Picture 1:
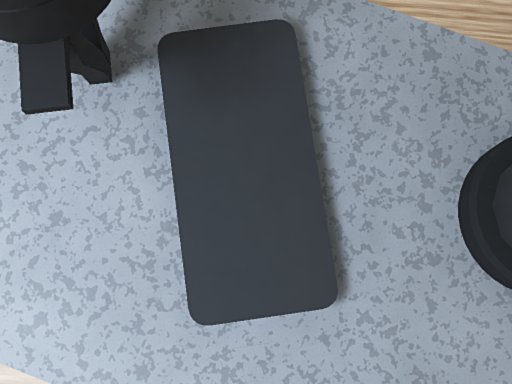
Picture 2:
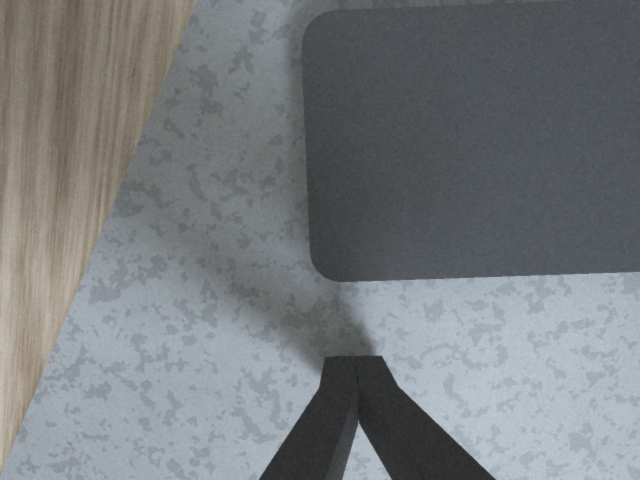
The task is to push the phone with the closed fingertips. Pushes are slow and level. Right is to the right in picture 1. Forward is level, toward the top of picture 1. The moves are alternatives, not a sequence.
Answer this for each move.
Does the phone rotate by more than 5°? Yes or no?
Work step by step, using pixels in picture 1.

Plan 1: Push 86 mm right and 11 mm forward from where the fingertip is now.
Center of mass: [244, 166]
Path: [99, 67] to [251, 50]
Looking along the push, its line passes 68 mm left of the center of mass.
Pushing on the left turns it clockwise.
Answer: Yes

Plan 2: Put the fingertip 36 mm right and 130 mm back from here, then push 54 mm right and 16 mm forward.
Center of mass: [244, 166]
Path: [156, 298] to [258, 267]
Looking along the push, its line passes 55 mm right of the center of mass.
Pushing on the right turns it counterclockwise.
Answer: Yes

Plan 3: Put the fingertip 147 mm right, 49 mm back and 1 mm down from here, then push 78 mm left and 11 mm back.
Center of mass: [244, 166]
Path: [359, 151] to [220, 170]
The line of the push goes through the center of mass.
That leaves almost no lever to turn it.
Answer: No
